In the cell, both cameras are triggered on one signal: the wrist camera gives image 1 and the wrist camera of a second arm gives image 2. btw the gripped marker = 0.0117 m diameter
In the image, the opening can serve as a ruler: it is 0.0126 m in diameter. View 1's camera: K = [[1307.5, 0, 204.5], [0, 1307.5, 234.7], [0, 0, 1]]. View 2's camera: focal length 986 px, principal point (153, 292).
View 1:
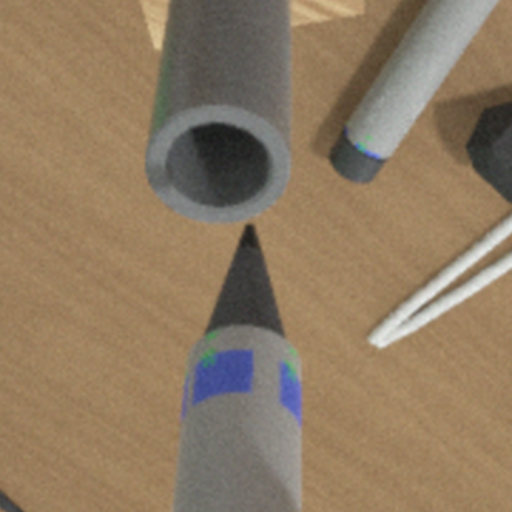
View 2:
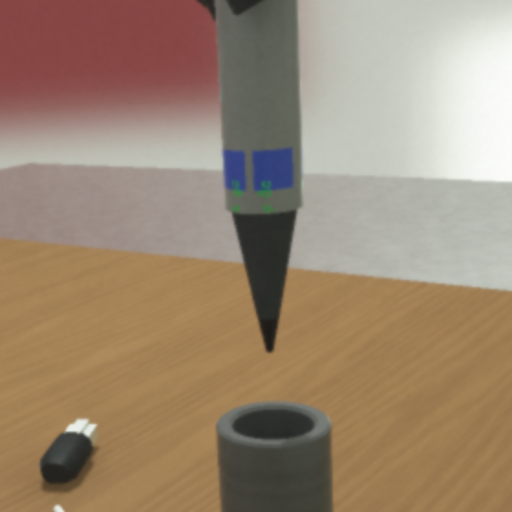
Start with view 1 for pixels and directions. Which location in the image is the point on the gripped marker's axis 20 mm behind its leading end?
(244, 348)

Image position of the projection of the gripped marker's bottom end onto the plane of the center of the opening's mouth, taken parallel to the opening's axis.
(252, 175)

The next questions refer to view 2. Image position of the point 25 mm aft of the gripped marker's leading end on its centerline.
(263, 192)

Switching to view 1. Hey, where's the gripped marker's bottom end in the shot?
(250, 226)

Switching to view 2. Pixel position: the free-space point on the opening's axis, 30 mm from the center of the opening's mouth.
(266, 230)

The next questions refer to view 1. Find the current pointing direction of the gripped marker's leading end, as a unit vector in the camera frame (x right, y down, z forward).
[0.06, -0.63, 0.77]

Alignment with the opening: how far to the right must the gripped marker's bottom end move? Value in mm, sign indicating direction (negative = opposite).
-4.3

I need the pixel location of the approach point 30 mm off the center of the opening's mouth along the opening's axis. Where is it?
(203, 341)

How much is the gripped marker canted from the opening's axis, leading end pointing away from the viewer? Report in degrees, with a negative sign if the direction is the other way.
0

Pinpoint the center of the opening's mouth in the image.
(217, 168)

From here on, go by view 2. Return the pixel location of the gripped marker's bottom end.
(269, 351)

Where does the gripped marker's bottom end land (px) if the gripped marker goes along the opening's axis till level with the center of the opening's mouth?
(272, 410)

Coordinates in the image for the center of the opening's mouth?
(273, 421)

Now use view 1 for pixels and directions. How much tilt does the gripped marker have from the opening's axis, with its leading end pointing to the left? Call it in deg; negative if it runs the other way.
0

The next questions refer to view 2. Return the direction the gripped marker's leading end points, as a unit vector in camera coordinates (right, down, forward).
[0.07, 0.96, 0.26]

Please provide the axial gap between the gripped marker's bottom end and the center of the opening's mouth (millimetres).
9.9

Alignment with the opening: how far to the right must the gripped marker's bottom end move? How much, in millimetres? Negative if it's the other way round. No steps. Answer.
0.1
